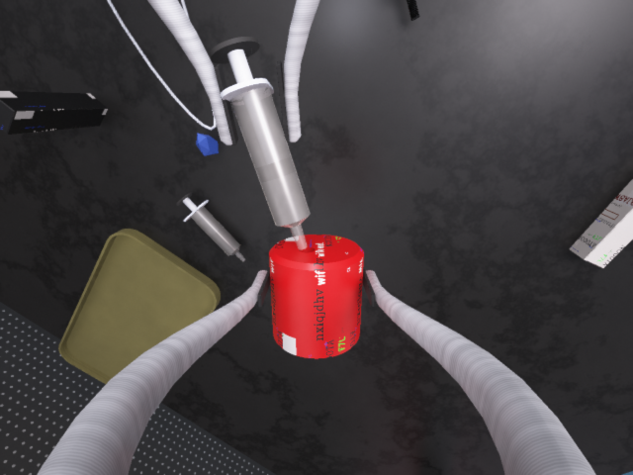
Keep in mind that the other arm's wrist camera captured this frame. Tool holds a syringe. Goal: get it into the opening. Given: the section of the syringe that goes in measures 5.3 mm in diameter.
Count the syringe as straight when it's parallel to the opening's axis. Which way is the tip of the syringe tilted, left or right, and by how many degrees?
Right, 17.4 degrees
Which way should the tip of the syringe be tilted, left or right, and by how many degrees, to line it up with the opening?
Left, 17.4 degrees
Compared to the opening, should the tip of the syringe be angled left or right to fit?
Left.
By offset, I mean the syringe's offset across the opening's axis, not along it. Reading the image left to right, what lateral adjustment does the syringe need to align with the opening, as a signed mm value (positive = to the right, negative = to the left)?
+2 mm
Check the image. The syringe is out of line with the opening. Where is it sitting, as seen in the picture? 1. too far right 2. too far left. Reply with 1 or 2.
2
